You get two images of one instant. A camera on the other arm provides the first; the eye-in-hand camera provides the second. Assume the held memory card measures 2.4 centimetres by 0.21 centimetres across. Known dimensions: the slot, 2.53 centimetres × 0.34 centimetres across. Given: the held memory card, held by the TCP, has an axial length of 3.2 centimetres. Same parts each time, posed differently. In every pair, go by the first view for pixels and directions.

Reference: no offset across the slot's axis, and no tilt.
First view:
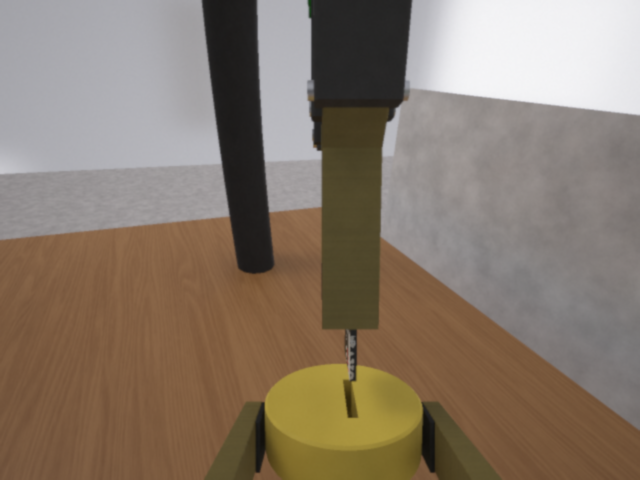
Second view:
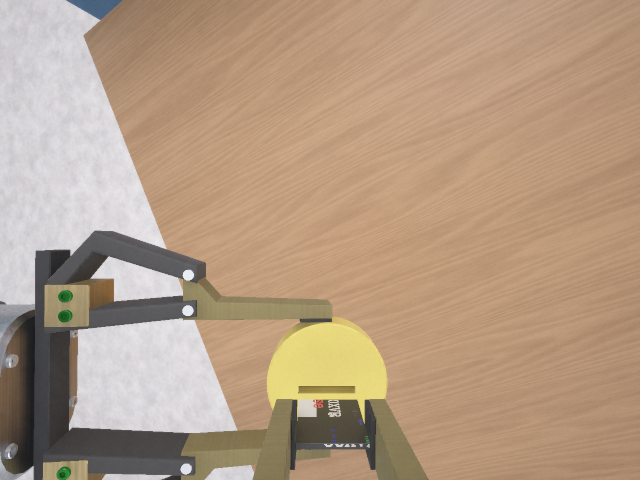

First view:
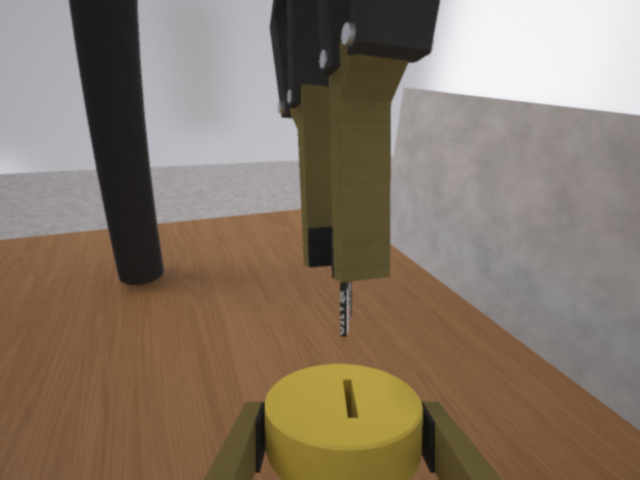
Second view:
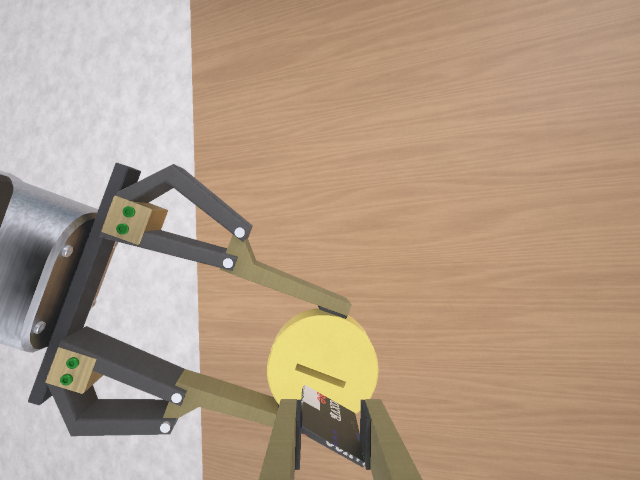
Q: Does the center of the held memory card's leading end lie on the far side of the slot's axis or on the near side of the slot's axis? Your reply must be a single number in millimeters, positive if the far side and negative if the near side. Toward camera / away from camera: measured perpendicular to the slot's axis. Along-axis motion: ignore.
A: 3
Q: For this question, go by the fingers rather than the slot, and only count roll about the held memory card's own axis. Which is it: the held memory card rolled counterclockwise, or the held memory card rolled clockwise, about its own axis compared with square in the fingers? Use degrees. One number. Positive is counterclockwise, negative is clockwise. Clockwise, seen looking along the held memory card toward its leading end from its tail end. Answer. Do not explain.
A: -29
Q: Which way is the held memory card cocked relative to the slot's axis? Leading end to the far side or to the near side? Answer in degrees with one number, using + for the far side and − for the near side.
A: 0
